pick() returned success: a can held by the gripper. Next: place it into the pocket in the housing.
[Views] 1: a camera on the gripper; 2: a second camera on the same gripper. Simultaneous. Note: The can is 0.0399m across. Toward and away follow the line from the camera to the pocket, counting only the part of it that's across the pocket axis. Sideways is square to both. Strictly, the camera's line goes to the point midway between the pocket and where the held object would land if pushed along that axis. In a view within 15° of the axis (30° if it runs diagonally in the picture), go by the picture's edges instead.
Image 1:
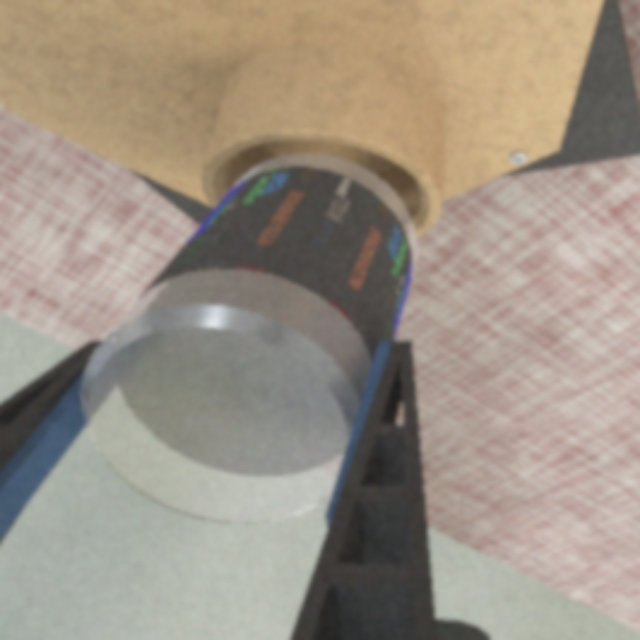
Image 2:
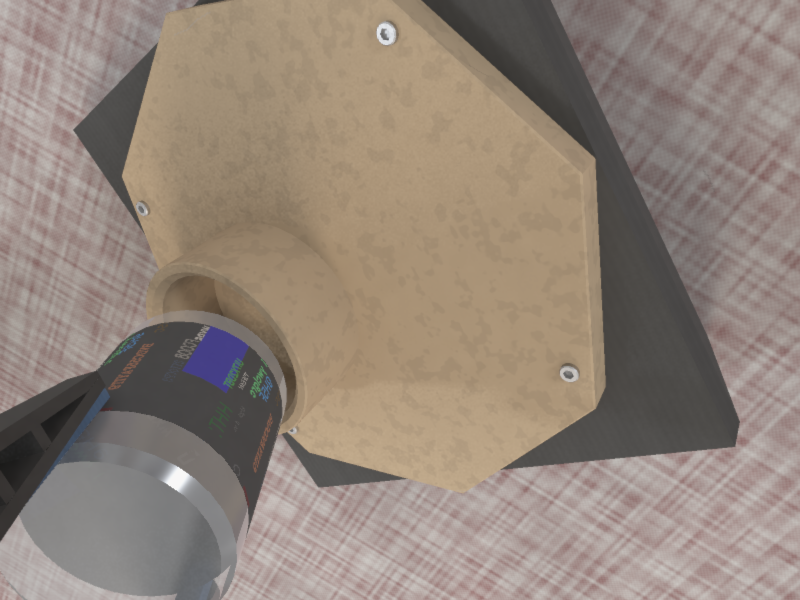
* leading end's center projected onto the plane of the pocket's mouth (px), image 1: (329, 194)
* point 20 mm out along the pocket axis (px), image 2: (161, 404)
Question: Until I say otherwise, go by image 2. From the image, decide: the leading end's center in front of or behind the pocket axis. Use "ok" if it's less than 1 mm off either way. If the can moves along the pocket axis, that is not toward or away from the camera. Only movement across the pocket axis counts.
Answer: in front
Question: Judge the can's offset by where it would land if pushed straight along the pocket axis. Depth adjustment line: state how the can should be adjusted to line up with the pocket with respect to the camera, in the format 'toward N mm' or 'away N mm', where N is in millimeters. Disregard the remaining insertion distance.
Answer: away 2 mm
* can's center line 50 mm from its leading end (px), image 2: (115, 540)
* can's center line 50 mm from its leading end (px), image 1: (228, 414)
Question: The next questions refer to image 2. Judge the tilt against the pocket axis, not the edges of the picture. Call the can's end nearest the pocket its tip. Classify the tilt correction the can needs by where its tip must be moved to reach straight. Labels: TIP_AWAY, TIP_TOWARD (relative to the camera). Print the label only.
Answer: TIP_TOWARD
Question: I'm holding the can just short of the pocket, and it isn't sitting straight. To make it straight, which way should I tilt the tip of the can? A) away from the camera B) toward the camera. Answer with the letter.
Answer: B
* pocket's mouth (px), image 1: (324, 201)
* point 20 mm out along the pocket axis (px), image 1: (309, 286)
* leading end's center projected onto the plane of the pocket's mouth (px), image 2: (232, 360)
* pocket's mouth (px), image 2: (222, 354)
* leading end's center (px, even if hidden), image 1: (321, 237)
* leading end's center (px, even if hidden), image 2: (201, 385)
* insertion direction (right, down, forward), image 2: [0.48, -0.50, 0.72]
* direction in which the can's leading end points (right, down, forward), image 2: [0.00, -0.39, 0.92]
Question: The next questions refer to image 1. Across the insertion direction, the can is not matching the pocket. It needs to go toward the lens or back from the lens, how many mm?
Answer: Back from the lens, 3 mm.
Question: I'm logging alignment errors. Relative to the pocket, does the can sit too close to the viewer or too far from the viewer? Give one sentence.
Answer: It sits too close to the viewer.
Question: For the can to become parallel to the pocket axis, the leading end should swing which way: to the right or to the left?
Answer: left
